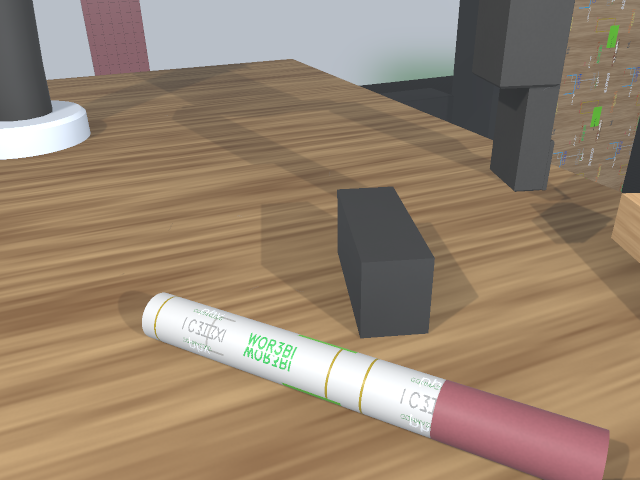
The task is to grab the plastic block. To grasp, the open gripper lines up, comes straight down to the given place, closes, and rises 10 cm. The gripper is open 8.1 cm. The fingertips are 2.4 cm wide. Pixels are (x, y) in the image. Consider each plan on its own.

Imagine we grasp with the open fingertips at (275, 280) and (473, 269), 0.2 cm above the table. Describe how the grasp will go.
It's held firmly, and lifts cleanly.

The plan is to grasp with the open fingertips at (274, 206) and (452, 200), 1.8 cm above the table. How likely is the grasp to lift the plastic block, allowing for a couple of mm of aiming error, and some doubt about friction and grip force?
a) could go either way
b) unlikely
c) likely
b

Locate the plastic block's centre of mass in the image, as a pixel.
(378, 254)

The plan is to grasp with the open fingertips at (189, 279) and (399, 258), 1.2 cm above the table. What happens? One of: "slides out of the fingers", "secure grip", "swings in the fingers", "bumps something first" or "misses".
bumps something first

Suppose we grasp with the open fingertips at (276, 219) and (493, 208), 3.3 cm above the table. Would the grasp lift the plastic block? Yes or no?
No

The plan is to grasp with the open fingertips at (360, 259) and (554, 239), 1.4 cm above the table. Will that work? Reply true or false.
false

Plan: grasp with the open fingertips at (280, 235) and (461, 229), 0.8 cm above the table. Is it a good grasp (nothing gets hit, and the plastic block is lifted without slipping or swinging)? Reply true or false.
true

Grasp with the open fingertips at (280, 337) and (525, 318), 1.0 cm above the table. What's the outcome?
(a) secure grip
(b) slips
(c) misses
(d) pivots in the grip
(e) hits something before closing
e

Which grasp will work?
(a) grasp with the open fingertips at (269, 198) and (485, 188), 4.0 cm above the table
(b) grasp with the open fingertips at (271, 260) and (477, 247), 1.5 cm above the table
(b)

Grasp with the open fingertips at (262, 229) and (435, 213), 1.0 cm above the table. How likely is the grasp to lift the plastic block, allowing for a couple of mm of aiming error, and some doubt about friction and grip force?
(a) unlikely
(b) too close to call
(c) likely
b
